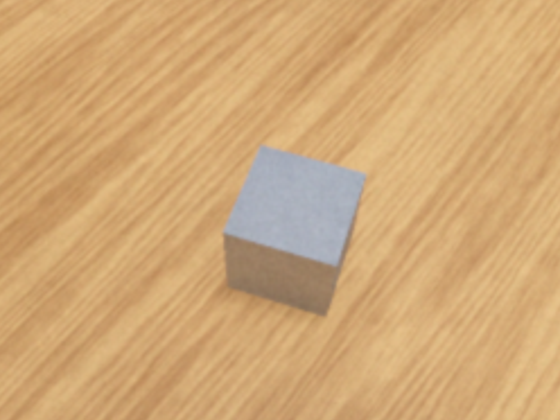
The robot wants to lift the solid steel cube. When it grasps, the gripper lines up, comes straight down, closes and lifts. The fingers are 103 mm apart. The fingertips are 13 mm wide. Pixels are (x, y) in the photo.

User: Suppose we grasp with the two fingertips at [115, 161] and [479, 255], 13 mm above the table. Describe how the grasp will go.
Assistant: It's held firmly, and lifts cleanly.
